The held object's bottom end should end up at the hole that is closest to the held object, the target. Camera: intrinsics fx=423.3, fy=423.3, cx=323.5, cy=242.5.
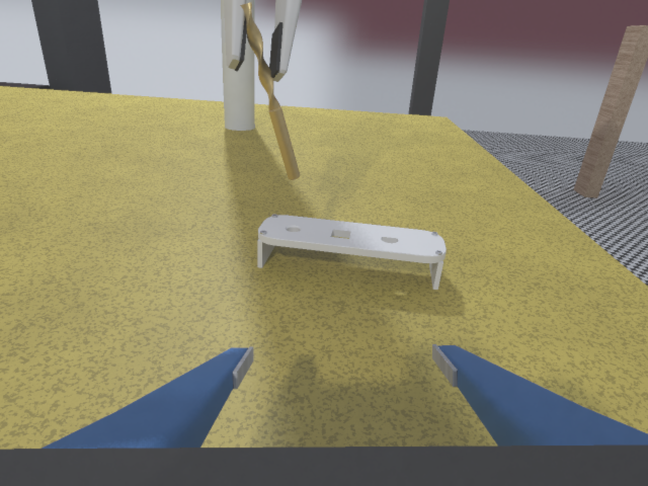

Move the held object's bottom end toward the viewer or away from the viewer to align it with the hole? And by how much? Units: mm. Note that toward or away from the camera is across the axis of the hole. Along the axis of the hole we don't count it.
toward, 0.5 mm
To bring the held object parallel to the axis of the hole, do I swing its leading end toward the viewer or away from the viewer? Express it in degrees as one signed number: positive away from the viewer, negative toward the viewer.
-5
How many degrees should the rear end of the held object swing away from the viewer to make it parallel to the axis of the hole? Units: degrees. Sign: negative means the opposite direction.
5
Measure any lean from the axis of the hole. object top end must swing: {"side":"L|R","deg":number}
{"side":"R","deg":16}
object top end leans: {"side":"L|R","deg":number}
{"side":"L","deg":16}
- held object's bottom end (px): [294, 177]
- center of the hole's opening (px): [293, 228]
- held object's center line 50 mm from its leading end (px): [271, 97]
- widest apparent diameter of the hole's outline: 14 px
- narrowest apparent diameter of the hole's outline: 6 px
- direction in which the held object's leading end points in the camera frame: [0.22, 0.83, 0.50]
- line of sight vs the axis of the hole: 66 degrees
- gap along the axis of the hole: 34.3 mm
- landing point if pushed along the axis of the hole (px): [293, 228]
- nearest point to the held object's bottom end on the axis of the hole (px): [294, 178]
